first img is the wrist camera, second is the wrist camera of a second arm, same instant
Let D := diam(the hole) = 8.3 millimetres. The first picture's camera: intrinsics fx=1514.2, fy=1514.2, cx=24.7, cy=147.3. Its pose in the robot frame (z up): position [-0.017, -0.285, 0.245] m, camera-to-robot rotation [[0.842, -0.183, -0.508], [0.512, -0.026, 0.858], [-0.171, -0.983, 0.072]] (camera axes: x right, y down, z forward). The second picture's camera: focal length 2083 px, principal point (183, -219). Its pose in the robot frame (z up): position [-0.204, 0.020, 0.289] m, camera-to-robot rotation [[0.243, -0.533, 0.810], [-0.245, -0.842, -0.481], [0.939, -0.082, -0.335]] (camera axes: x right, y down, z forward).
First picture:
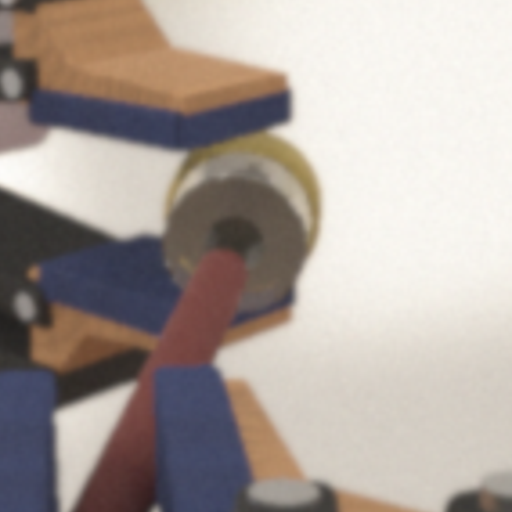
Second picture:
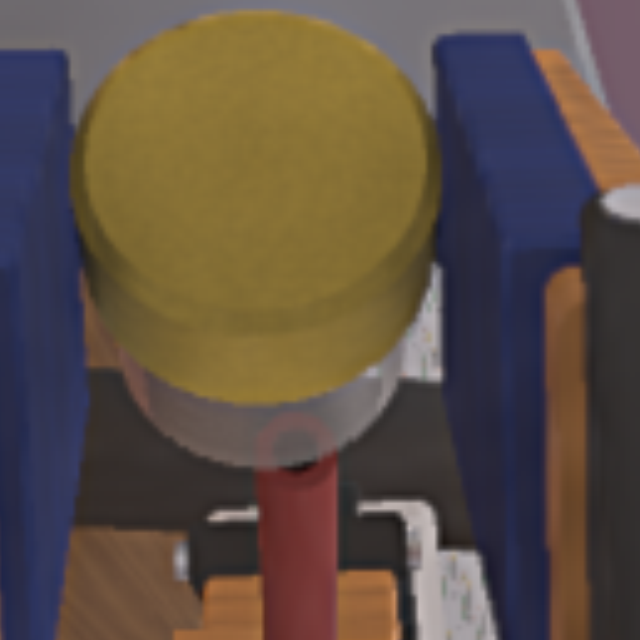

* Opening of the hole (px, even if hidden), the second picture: (261, 331)
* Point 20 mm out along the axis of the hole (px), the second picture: (266, 449)
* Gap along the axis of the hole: 20.7 mm
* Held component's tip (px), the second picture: (296, 450)
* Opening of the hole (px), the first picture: (234, 244)

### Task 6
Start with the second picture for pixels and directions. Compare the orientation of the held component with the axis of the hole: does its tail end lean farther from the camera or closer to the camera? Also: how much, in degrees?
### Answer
Closer, 3 degrees

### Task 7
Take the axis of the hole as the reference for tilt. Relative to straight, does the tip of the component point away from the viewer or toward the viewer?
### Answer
away
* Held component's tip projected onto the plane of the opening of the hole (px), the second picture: (294, 328)

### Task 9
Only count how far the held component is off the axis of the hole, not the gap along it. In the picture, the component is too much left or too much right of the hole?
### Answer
Too much right
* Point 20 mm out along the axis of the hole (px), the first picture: (222, 289)
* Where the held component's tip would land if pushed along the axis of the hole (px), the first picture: (234, 228)
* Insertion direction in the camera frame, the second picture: [-0.05, -0.66, -0.75]
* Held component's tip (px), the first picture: (222, 274)
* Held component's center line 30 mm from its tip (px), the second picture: (299, 611)
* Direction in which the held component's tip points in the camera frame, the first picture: [0.27, -0.23, 0.94]

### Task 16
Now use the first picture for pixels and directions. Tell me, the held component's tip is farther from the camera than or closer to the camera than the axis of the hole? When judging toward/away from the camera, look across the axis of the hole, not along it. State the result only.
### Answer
Closer
